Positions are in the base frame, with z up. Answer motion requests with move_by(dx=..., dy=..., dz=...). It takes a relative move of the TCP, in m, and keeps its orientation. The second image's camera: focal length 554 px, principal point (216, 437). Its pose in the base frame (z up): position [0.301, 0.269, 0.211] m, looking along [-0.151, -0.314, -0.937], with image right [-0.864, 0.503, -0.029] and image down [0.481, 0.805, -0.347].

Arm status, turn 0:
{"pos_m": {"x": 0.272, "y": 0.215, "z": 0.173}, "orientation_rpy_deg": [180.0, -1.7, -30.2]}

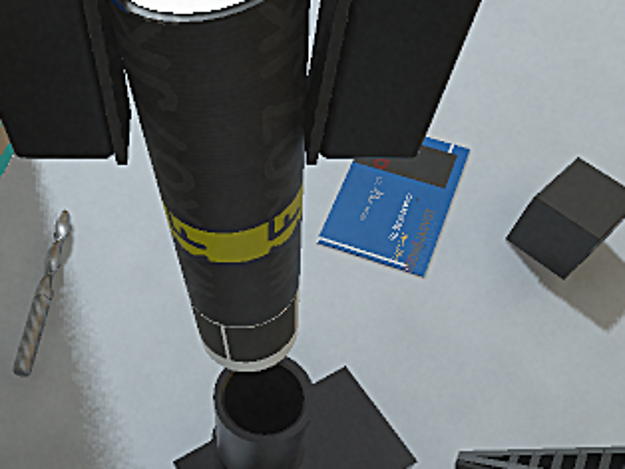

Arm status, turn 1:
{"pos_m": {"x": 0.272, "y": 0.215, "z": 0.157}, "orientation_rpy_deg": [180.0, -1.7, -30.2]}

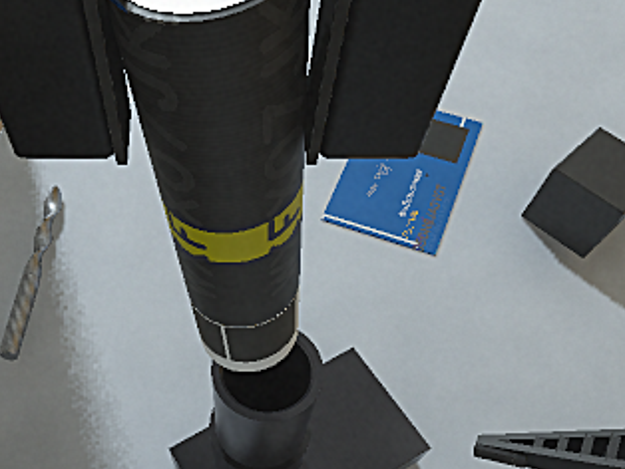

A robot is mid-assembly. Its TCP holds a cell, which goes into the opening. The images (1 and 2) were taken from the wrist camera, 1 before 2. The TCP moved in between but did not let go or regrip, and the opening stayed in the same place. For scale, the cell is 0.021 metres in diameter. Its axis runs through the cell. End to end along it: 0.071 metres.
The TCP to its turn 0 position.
move_by(dx=0.000, dy=0.000, dz=0.016)

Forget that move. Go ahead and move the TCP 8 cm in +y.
move_by(dx=0.000, dy=0.080, dz=0.000)
